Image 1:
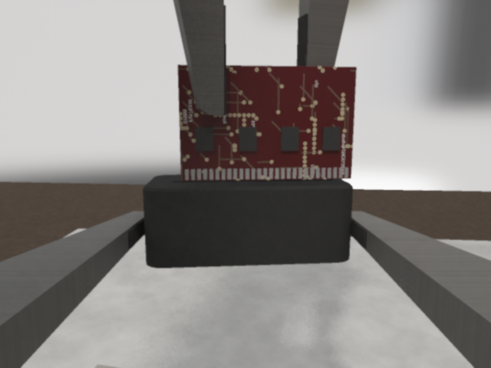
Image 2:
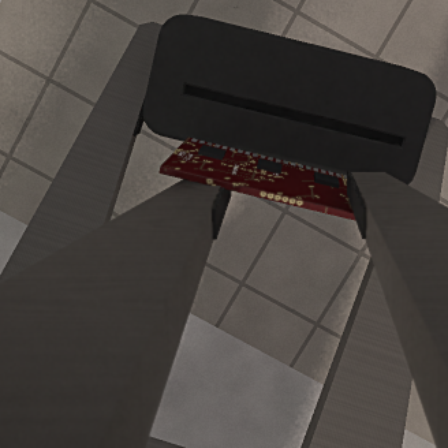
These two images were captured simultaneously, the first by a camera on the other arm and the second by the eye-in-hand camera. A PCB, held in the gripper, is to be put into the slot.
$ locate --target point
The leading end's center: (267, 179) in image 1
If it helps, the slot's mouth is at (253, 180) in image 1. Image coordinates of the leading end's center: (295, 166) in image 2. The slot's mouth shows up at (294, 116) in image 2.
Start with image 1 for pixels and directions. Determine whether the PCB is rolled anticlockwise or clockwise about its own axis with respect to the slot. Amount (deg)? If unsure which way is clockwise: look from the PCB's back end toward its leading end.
0.0 degrees
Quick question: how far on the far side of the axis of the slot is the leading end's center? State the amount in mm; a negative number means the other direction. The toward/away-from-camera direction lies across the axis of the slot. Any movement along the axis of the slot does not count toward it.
-11.9
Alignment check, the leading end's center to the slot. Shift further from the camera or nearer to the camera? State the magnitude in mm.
further, 11.9 mm
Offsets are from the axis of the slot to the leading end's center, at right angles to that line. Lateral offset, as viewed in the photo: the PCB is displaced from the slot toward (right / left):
Right
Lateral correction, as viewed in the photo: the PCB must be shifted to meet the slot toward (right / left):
Left
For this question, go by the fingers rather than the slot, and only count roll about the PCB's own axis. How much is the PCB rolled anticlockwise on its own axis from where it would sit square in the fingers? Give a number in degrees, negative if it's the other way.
-14.1
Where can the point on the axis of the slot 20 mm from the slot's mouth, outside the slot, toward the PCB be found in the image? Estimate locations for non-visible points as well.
(253, 126)
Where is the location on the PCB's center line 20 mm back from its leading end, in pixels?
(268, 119)
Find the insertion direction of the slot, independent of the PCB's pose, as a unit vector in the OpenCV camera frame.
[0.00, 0.99, 0.17]
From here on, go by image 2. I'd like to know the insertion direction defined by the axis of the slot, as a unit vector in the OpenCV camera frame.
[0.00, -0.13, 0.99]
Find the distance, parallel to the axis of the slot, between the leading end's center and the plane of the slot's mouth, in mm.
2.4 mm
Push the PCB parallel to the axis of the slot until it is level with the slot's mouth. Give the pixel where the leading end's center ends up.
(295, 164)
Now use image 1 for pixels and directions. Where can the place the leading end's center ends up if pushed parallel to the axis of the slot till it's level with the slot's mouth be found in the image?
(267, 186)
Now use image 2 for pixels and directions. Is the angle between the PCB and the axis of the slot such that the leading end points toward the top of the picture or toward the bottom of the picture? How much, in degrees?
0.0 degrees
